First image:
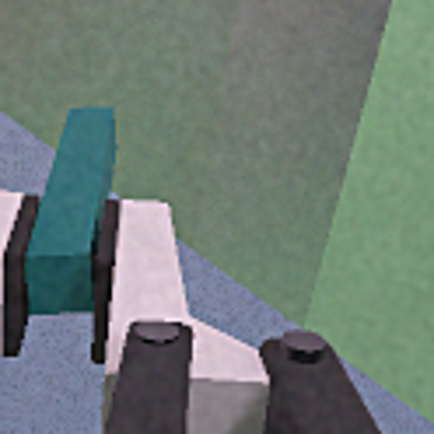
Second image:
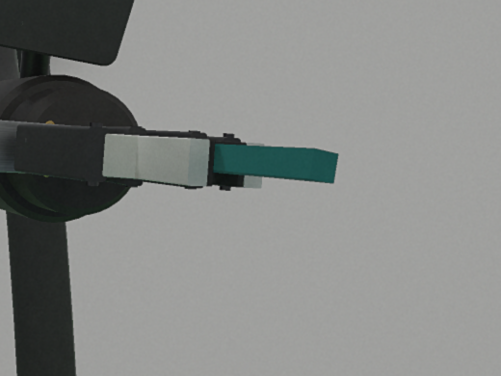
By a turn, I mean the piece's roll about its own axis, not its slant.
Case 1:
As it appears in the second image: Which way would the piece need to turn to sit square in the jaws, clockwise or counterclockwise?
counterclockwise
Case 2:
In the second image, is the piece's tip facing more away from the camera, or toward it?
toward
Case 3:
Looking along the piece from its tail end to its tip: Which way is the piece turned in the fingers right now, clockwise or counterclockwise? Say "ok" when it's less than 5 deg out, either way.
counterclockwise
